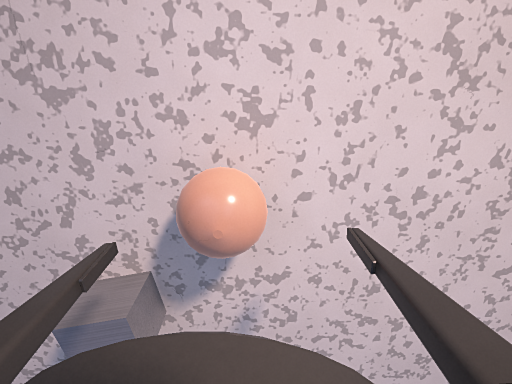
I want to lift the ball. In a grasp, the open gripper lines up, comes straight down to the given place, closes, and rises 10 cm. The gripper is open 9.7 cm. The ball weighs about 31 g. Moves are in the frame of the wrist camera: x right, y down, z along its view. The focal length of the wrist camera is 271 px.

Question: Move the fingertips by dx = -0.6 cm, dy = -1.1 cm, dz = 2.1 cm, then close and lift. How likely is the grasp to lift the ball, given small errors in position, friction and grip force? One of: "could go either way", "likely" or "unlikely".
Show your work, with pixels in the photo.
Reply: Open fingertips: (127, 217) and (321, 205)
Their height above the table: 2.7 cm
Way in: clear.
The fingers overlap it by 1.9 cm from their tips.
Width at the pads: 4.5 cm
Once gripped, the pads press on it about 10° from head-on.
Weight: about 31 g
Center of mass: (222, 212), 0.2 cm horizontally from the middle of where it's gripped
The pads can hold that.
Answer: likely
